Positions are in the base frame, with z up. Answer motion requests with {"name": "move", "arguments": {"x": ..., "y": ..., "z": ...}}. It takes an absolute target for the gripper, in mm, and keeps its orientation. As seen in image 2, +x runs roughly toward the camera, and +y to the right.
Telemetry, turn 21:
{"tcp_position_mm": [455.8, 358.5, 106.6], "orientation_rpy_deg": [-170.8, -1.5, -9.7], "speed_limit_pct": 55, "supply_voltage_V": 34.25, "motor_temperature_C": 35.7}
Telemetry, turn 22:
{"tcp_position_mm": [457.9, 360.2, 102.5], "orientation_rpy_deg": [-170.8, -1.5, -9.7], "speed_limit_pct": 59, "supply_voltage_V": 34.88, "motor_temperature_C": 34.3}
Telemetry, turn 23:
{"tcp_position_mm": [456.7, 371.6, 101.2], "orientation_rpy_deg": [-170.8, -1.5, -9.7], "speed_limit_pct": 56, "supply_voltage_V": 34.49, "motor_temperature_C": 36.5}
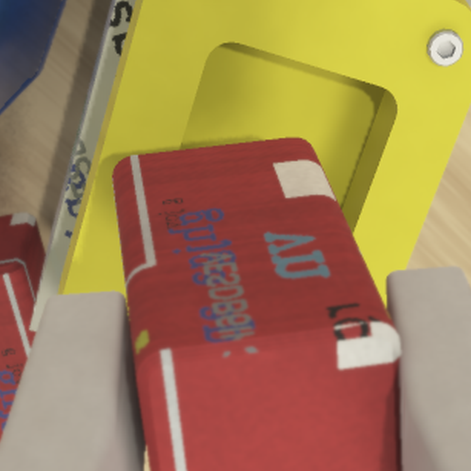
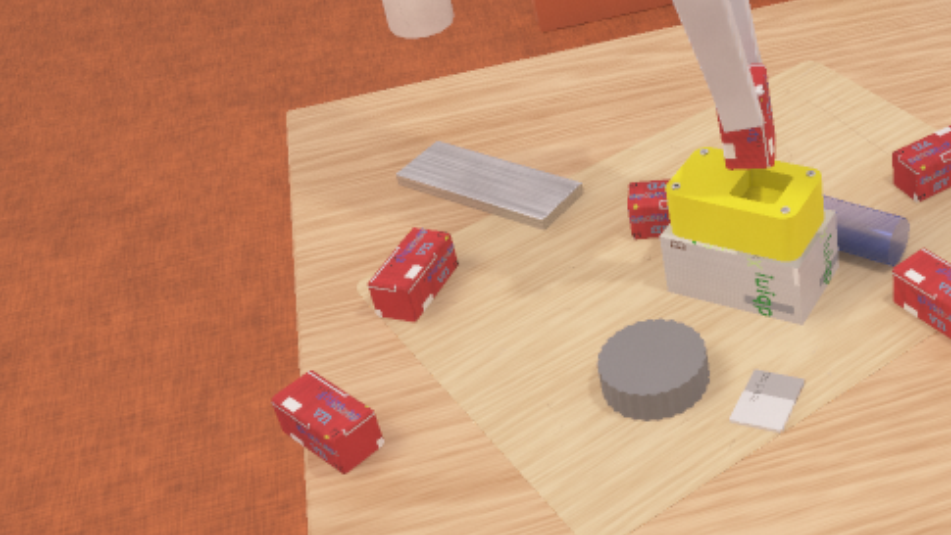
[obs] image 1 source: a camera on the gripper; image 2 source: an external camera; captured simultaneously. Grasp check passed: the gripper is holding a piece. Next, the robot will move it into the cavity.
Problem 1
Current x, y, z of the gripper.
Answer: [456.7, 371.6, 101.2]

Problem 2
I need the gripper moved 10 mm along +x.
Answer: {"name": "move", "arguments": {"x": 466.7, "y": 371.6, "z": 101.2}}
